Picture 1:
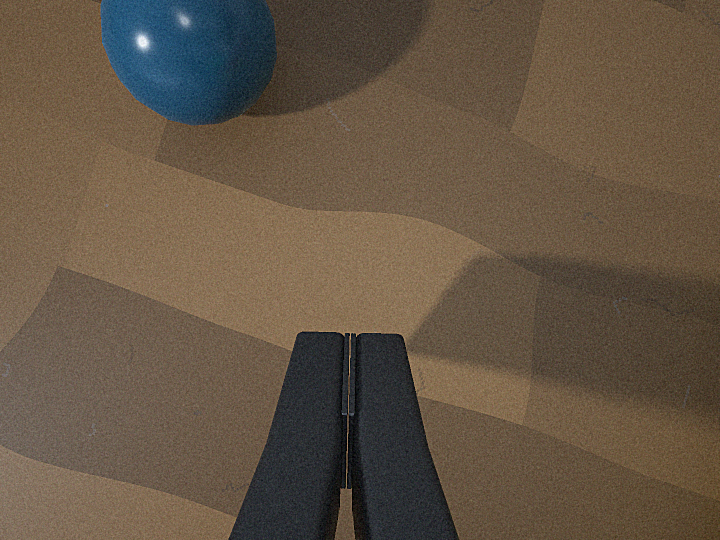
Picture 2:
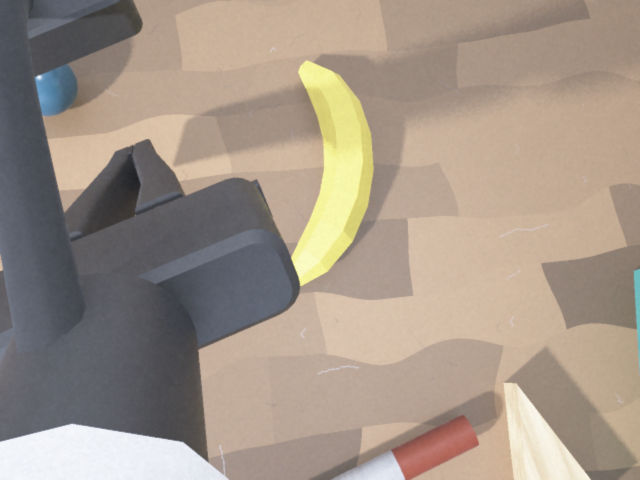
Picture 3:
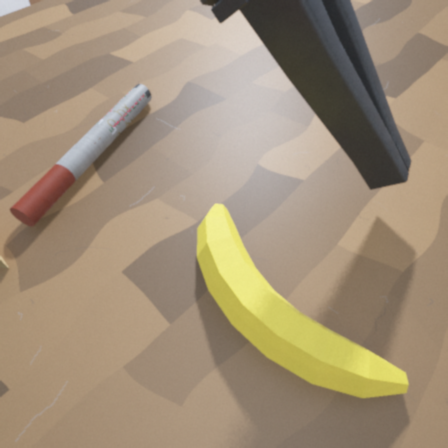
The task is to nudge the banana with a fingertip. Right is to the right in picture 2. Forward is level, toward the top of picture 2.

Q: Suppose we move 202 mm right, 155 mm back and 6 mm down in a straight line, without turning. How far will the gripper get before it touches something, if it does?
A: About 202 mm
